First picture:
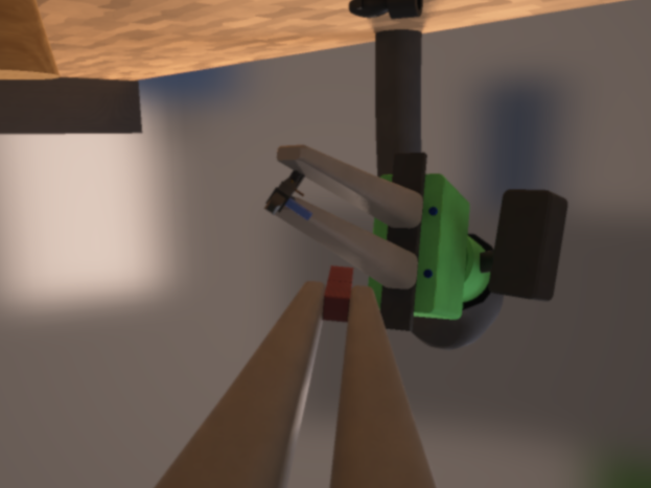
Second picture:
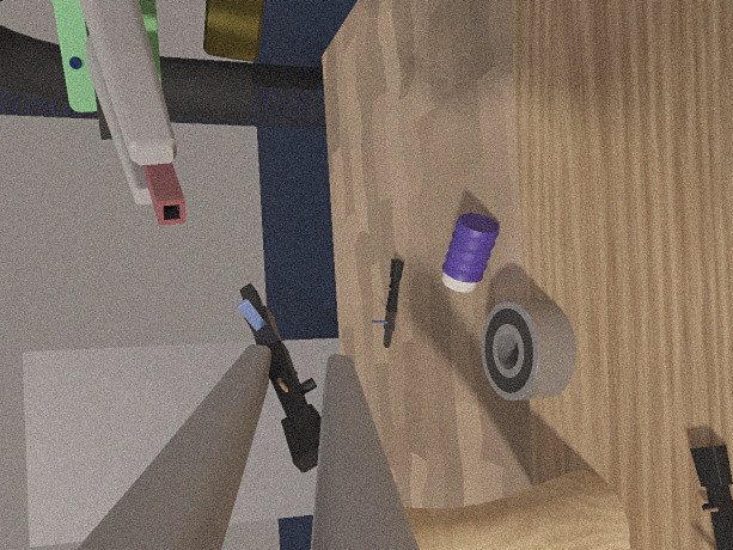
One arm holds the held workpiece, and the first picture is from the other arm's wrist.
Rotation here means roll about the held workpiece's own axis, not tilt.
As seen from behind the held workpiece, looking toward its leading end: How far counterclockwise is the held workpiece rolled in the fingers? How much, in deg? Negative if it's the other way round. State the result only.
29.8
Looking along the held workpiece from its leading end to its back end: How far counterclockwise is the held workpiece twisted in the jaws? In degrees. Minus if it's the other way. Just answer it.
-29.8
